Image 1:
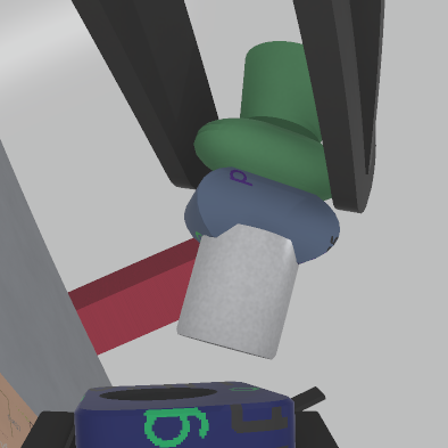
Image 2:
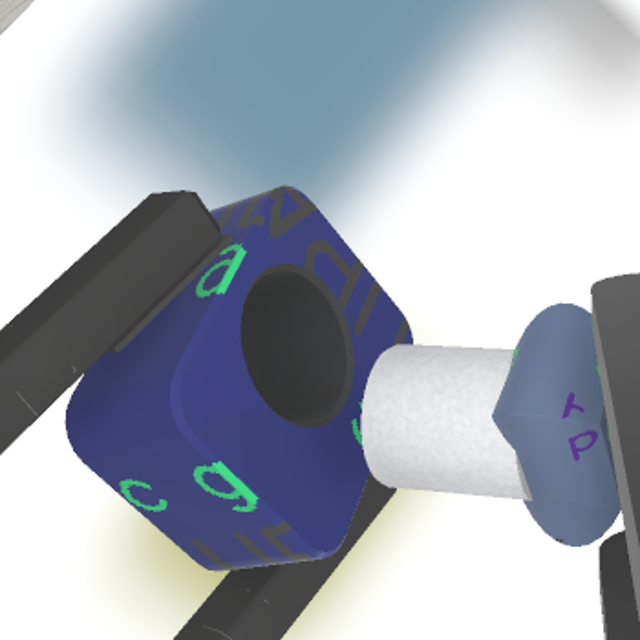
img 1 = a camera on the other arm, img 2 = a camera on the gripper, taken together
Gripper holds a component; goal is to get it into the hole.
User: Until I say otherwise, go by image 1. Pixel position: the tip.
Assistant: (224,347)
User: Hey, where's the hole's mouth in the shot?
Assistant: (158,393)
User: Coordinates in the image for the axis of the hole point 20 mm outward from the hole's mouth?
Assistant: (154,290)
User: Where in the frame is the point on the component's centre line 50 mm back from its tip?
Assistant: (285,111)
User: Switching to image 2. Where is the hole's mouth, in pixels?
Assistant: (300,345)
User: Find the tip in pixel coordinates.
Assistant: (391,415)
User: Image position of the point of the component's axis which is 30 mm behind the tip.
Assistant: (603,430)
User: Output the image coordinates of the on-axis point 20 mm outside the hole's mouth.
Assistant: (416,316)
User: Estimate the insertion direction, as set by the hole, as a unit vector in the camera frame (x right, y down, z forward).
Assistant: [-0.82, 0.19, 0.55]
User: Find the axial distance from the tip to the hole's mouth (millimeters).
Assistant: 8.6 mm
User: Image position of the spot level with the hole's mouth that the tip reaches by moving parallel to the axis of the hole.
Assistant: (343,424)
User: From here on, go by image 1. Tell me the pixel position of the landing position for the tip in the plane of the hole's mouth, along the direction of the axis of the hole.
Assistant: (226,392)
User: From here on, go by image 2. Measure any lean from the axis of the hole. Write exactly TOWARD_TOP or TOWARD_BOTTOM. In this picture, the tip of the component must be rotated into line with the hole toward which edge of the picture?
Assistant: TOWARD_BOTTOM
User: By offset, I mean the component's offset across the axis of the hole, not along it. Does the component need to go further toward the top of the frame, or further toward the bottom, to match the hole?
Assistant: Further toward the top
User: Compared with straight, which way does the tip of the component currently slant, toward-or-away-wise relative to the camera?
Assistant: Toward the camera
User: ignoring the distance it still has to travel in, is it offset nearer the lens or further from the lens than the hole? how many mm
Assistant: further from the lens, 5.5 mm
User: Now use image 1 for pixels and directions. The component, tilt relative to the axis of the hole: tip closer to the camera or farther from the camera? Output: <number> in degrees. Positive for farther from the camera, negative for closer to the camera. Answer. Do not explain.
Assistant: -1
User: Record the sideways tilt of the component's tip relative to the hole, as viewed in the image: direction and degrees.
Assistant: Left, 18°
